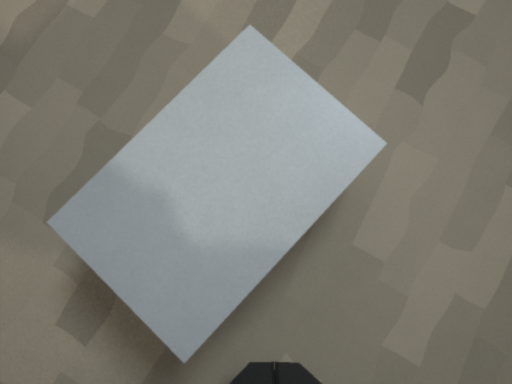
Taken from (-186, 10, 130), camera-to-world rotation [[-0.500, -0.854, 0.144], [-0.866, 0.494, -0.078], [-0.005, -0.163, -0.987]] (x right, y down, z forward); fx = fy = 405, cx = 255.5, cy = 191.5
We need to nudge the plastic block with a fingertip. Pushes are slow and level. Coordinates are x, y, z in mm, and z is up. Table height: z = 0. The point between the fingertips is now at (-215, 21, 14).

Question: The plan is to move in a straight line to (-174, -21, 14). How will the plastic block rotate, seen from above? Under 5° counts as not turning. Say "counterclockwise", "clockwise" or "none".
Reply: counterclockwise

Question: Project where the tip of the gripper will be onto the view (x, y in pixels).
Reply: (327, 170)

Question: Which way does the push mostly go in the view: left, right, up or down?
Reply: up

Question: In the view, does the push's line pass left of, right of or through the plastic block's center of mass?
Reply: Right of it

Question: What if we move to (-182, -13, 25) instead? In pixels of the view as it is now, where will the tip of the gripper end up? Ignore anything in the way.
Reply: (324, 200)
